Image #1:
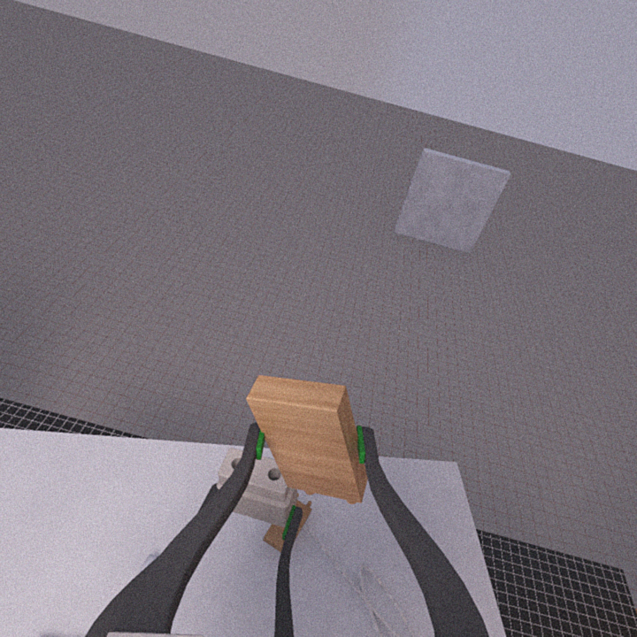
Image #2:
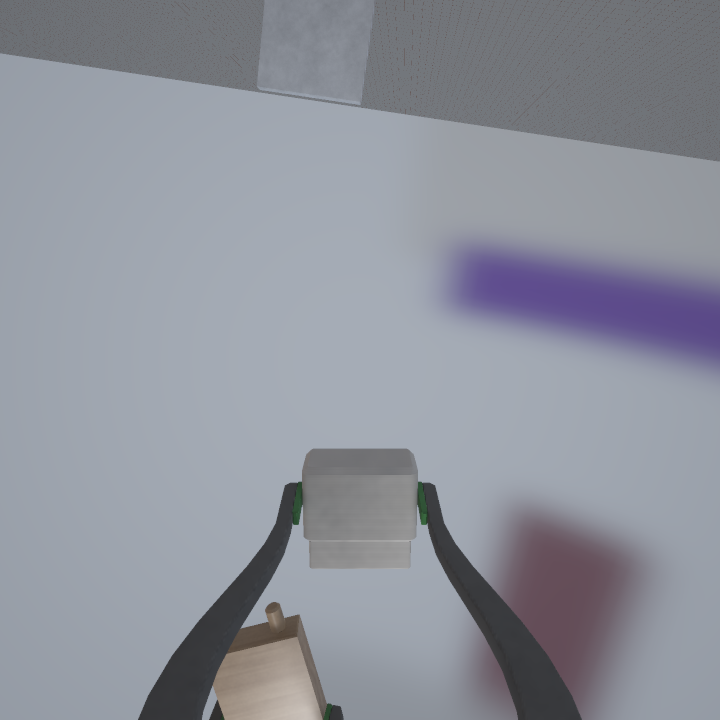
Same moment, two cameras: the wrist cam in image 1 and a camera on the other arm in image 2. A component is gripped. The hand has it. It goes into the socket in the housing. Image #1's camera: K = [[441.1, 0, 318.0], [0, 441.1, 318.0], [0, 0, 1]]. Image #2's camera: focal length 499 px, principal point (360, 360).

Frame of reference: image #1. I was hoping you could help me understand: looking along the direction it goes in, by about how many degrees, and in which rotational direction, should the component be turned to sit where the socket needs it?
3° counterclockwise

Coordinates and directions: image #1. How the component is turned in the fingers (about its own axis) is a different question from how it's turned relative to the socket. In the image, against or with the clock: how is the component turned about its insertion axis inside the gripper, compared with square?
with the clock

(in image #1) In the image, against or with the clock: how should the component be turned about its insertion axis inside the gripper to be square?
against the clock

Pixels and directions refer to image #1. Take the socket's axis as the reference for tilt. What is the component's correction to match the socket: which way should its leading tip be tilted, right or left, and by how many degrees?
Left, 13 degrees

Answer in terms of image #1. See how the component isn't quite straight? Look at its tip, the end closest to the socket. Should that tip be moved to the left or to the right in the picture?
Left

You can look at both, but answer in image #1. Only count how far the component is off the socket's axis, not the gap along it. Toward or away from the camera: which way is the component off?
Toward the camera

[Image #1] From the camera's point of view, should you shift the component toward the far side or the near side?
The far side

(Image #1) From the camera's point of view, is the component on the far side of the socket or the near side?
The near side

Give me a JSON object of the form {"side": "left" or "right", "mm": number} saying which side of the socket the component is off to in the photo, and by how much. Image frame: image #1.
{"side": "right", "mm": 29.2}

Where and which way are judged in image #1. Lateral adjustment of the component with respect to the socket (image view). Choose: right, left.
Left

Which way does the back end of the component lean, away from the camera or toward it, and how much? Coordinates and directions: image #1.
Away from the camera, 4 degrees.

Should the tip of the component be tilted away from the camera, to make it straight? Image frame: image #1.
Yes
